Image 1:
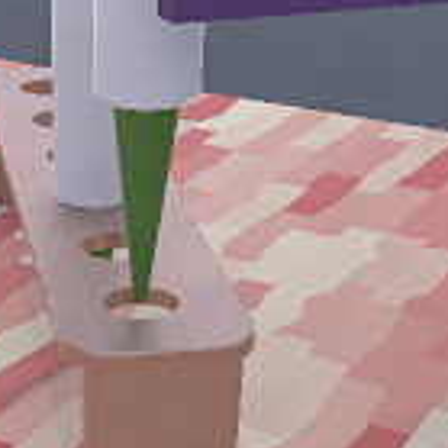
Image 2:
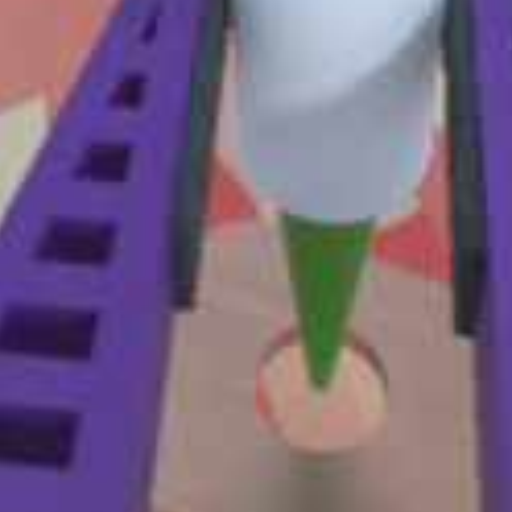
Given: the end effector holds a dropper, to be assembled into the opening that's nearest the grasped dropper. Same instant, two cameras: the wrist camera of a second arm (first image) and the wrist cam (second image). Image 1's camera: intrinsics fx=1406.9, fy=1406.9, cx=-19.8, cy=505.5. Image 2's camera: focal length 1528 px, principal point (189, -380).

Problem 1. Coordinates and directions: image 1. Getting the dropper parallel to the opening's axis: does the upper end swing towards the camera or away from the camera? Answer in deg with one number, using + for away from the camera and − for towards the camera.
0
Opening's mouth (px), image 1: (141, 302)
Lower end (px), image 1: (140, 302)
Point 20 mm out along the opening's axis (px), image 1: (144, 196)
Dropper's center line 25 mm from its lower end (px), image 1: (144, 167)
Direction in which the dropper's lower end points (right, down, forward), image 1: [0.03, 0.84, 0.54]
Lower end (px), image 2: (320, 380)
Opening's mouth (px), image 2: (321, 384)
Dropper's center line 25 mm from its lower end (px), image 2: (326, 229)
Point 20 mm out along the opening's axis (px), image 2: (326, 265)
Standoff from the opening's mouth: 0.2 mm
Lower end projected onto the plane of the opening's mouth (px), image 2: (320, 381)
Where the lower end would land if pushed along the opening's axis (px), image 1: (140, 303)

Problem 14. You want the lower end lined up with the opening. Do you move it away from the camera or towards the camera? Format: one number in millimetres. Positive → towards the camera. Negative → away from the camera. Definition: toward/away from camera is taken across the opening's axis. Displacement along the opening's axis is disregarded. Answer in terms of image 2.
0.3
